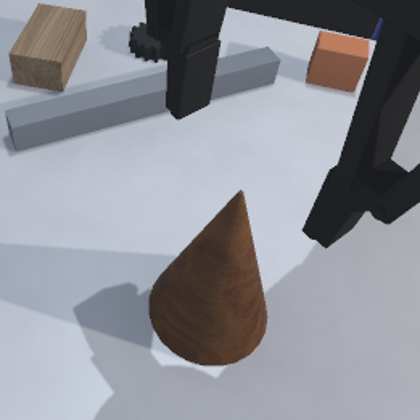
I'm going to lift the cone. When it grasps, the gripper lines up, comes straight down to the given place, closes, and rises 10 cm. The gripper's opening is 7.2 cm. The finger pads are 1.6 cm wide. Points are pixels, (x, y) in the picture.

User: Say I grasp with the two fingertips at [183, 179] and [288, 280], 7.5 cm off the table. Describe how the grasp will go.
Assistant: It's held firmly, and lifts cleanly.
